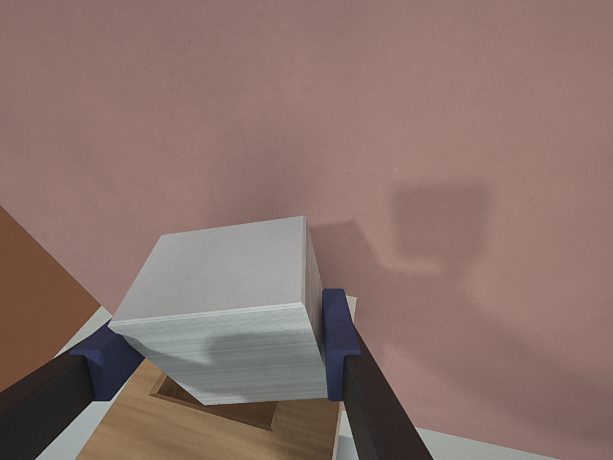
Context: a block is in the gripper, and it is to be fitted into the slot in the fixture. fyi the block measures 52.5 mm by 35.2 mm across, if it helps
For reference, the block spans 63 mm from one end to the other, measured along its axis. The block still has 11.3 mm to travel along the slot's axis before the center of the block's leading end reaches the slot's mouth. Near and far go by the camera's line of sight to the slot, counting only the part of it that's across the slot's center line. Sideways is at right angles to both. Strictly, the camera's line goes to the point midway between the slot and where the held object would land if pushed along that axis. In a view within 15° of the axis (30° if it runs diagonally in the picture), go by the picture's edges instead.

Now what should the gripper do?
Tilt the block's back end 9° to the right and 5° toward the viewer, pivoting on its leading end. Turn it 13° clockwise, as seen from its back end. Shift the block 18.8 mm to the left and 10.6 mm away from the viewer. Then guide it straight in.

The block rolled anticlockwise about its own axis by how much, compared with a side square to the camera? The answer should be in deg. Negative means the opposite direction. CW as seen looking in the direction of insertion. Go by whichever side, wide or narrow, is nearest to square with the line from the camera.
-34
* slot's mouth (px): [229, 365]
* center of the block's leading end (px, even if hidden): [272, 357]
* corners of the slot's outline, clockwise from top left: [198, 319], [294, 341], [269, 425], [155, 391]
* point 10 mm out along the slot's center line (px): [224, 355]
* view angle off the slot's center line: 27°
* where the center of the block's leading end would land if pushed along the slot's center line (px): [274, 368]
